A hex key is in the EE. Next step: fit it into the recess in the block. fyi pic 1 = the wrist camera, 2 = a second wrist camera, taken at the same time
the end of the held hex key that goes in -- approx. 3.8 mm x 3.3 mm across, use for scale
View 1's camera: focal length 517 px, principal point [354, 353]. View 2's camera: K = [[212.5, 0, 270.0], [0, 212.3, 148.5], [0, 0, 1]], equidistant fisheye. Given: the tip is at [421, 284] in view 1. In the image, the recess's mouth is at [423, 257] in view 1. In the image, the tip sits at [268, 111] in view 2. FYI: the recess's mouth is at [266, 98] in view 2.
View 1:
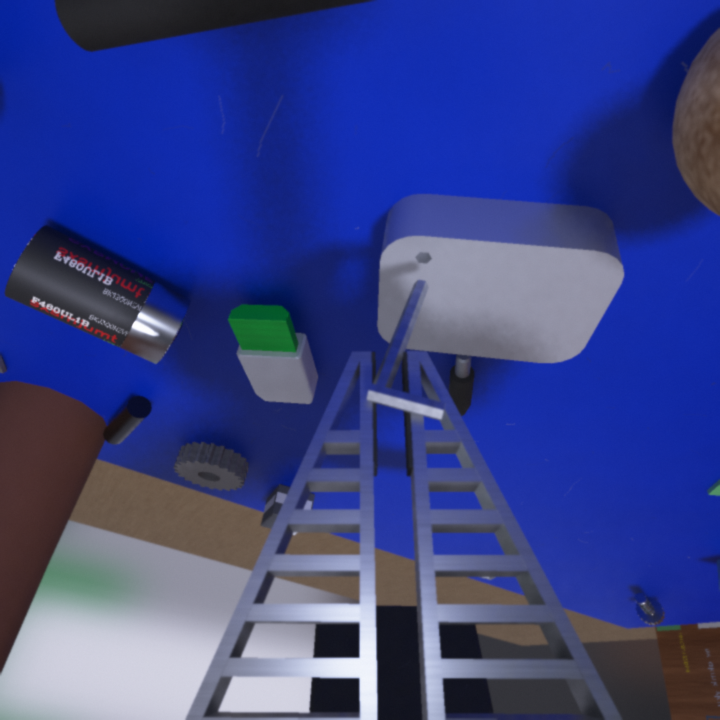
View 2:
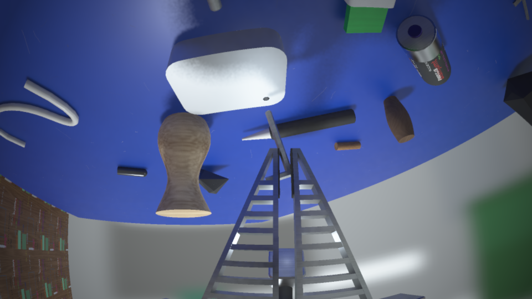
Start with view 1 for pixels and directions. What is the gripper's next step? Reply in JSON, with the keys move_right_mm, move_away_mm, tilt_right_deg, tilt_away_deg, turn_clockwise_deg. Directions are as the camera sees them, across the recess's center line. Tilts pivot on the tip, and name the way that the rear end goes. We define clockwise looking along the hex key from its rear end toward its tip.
{"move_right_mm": -0.1, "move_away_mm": -0.2, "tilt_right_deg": 10, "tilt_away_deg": 9, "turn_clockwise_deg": 0}

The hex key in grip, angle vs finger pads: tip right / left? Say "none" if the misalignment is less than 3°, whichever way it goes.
right
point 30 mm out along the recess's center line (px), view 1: [415, 349]
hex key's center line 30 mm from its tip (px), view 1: [389, 367]
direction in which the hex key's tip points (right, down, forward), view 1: [0.32, -0.67, 0.67]
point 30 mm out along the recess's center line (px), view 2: [273, 143]
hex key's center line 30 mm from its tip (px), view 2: [284, 159]
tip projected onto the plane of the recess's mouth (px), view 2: [265, 98]
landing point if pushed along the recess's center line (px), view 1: [424, 258]
